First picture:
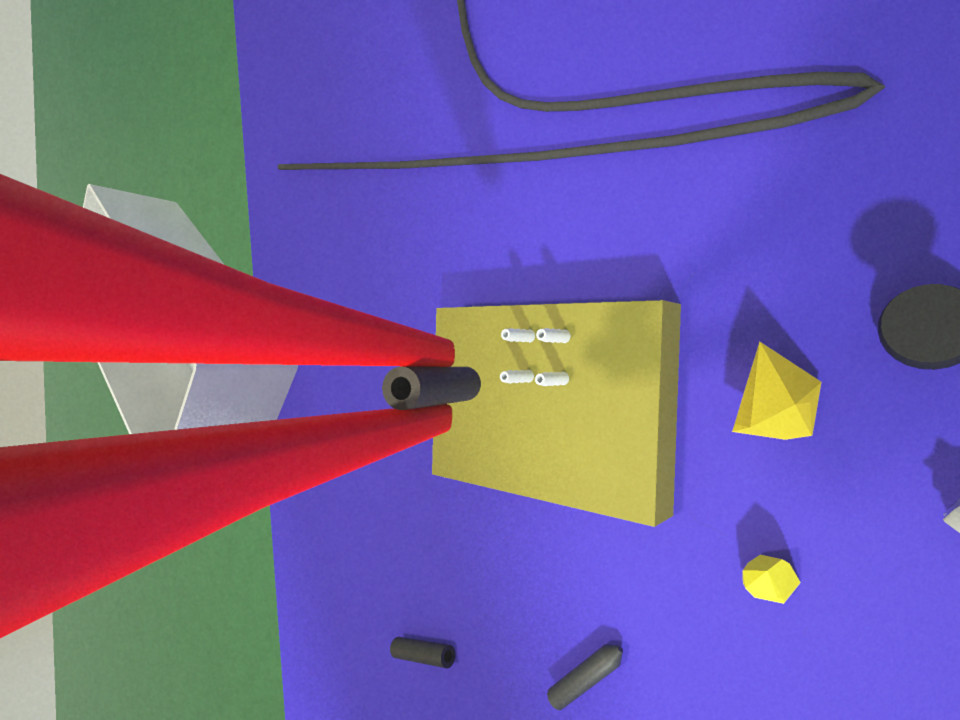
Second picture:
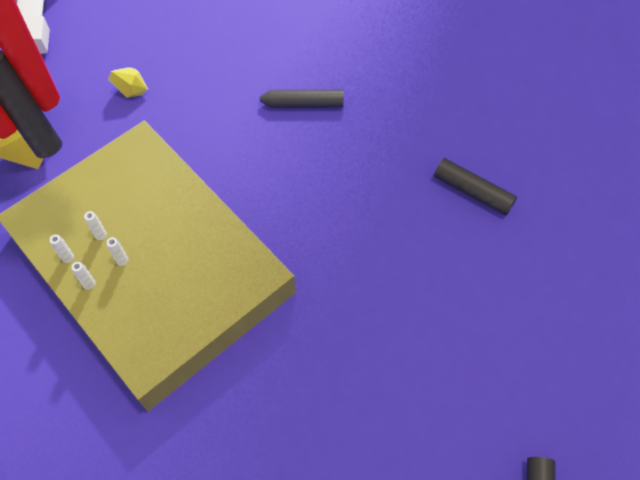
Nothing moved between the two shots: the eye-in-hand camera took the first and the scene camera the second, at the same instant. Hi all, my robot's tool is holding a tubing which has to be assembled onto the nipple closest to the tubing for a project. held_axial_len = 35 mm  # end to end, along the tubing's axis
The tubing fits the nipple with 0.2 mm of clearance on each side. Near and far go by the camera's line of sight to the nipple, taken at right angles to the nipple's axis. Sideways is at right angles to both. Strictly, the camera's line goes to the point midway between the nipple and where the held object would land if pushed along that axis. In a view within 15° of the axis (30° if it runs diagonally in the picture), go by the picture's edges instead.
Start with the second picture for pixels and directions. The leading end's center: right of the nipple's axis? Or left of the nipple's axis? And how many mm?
Left, 0.3 mm

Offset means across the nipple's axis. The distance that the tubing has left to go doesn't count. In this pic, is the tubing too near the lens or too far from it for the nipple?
Too far

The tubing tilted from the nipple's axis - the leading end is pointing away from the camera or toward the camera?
Toward

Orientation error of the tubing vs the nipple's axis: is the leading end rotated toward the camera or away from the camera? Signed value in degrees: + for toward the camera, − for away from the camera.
17
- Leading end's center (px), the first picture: [465, 383]
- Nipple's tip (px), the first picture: [539, 379]
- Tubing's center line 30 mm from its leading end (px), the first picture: [411, 387]
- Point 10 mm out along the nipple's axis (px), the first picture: [522, 380]
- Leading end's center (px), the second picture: [49, 148]
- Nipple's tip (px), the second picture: [89, 215]
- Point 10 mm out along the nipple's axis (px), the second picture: [81, 201]
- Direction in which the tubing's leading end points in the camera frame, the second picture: [0.22, 0.64, 0.74]
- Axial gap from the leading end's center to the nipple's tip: 40.1 mm
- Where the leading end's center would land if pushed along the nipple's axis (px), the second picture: [86, 211]
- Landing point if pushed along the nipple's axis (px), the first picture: [545, 379]
